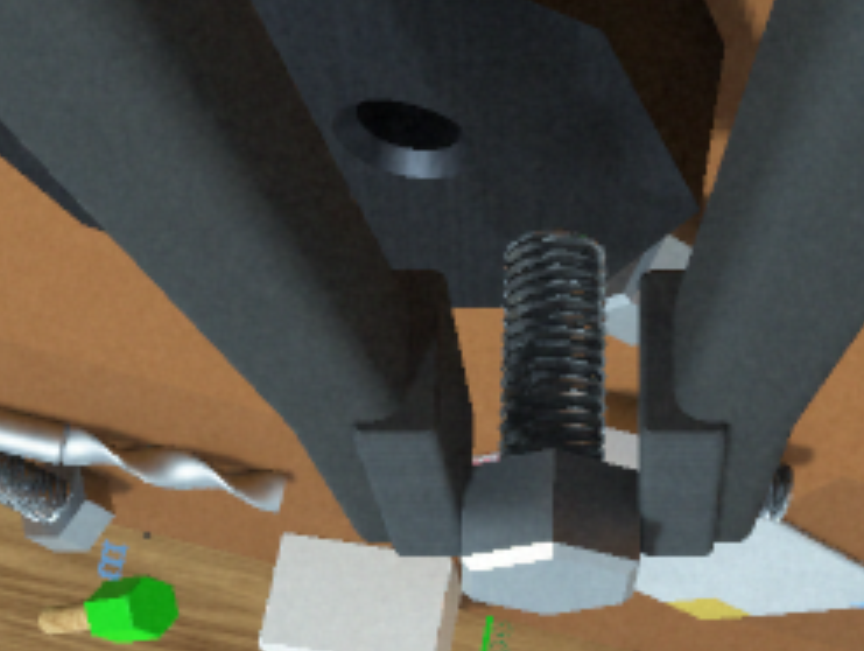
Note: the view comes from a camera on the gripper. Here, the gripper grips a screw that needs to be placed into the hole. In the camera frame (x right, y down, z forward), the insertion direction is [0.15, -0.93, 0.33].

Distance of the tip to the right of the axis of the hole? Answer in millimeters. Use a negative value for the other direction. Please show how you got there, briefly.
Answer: Tip at [555, 252], hole at [404, 140]
Gap along the axis ≈ 7.4 mm
Pushed straight in, it lands at [568, 185]
Its miss has a component of 169.0 px right
Scale that way ≈ 10.39 px/mm
Offset = 169.0 / 10.39 = 16.3 mm
Final answer: 16.3
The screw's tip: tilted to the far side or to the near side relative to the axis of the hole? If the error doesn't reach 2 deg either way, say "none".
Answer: Far side
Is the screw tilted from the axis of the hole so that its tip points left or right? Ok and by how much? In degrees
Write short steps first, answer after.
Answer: Tip at [555, 252]
30 mm back along its center line: [550, 544]
If it were straight, that would be at [502, 547]
The difference has a component of 44.4 px right
At about 11.07 px/mm, that's 44.4 / 11.07 = 4.0 mm
Its back end leans asin(4.0 / 30) = 8° that way, so its tip points left
Final answer: Left, 8 deg
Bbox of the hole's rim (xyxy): [351, 111, 456, 167]
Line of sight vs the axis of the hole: 61 deg
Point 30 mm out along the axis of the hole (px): [341, 429]
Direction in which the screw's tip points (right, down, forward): [0.00, -0.92, 0.39]
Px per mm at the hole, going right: 10.6
